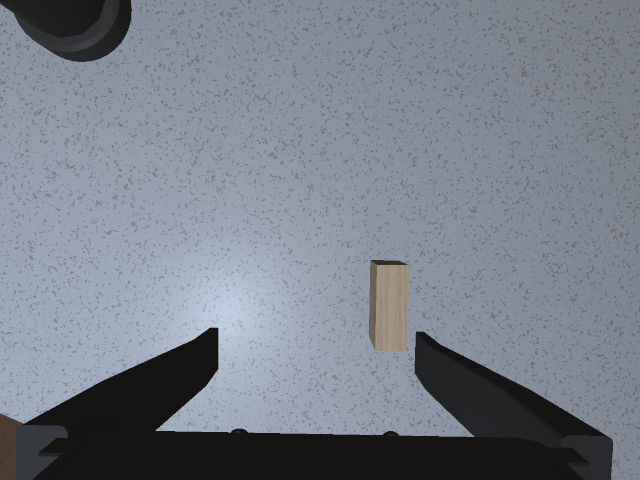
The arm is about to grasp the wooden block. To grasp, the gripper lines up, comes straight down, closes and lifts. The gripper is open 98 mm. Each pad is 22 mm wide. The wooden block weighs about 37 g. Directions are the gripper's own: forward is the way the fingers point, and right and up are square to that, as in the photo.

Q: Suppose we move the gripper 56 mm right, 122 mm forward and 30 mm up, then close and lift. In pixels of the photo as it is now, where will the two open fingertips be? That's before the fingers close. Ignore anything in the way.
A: (326, 261) and (439, 264)

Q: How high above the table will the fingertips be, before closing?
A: 13 mm

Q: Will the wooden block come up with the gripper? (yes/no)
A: yes

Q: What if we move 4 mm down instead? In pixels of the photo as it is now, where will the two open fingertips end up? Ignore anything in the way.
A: (218, 355) and (414, 359)

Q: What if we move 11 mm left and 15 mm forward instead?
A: (206, 338) and (387, 341)

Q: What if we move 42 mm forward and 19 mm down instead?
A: (238, 352) and (393, 355)

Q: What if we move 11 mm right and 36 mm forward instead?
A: (254, 326) and (415, 329)
